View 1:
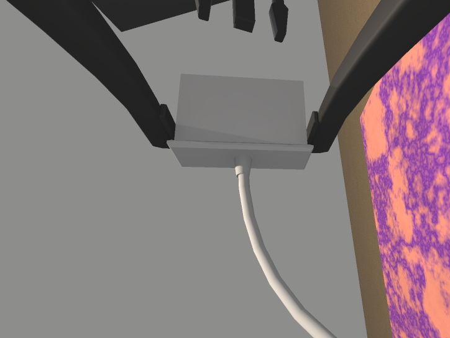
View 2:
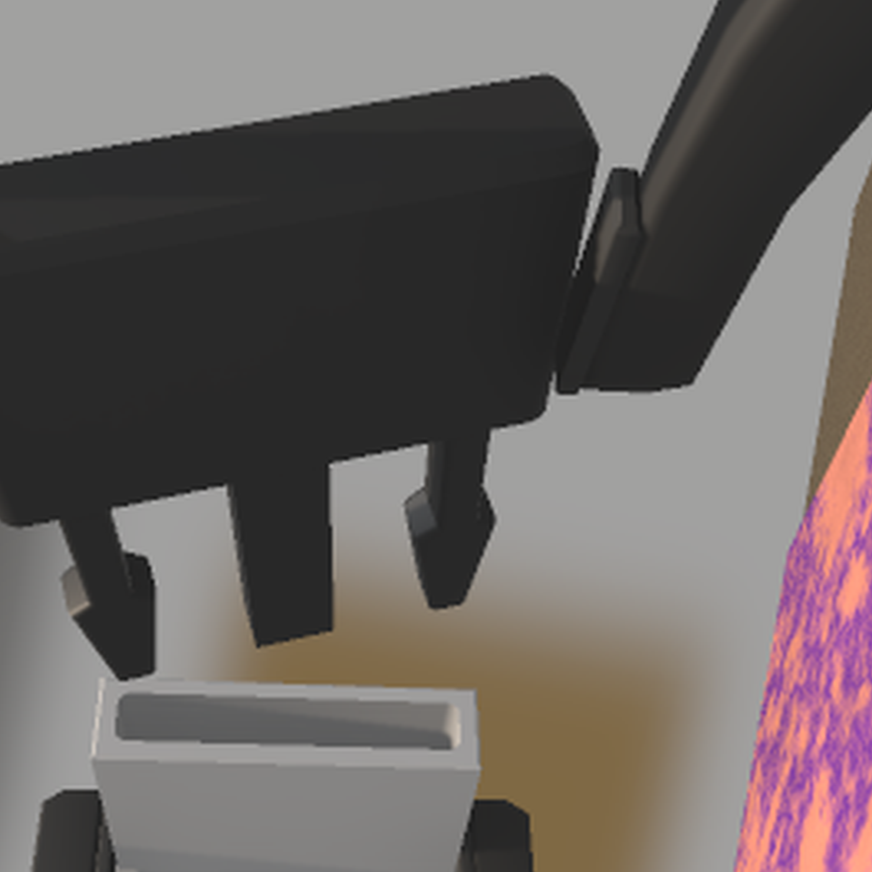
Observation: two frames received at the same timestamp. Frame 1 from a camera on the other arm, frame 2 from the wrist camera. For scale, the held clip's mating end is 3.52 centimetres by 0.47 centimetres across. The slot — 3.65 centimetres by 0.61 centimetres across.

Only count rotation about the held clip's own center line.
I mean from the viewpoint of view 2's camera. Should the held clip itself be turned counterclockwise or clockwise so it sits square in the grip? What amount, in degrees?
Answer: 15 degrees clockwise
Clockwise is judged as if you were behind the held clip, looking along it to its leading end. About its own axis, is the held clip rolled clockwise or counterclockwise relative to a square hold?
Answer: Counterclockwise
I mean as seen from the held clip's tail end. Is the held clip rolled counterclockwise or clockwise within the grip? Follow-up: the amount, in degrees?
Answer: 15 degrees counterclockwise
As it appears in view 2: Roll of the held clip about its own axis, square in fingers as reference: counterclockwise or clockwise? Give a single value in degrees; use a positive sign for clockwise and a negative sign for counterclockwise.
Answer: -15
